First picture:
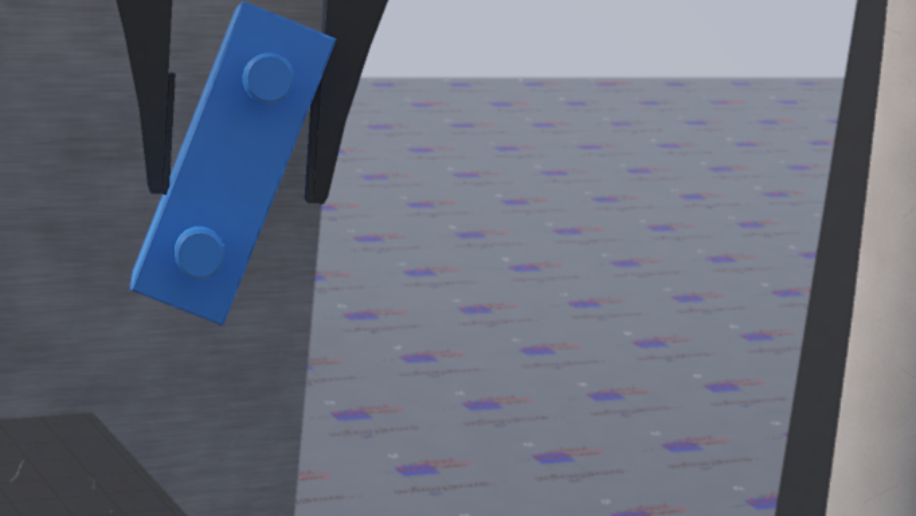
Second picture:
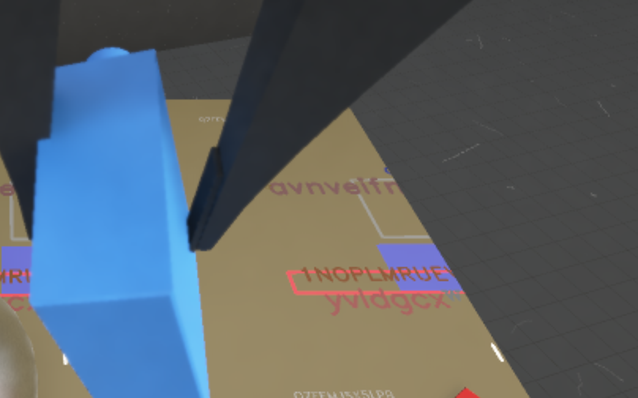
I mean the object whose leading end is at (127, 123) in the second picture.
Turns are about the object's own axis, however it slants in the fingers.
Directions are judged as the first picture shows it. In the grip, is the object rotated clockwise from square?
yes
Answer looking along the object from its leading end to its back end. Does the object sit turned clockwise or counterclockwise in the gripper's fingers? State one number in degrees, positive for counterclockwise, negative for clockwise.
-18
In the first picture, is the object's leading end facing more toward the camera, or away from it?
toward
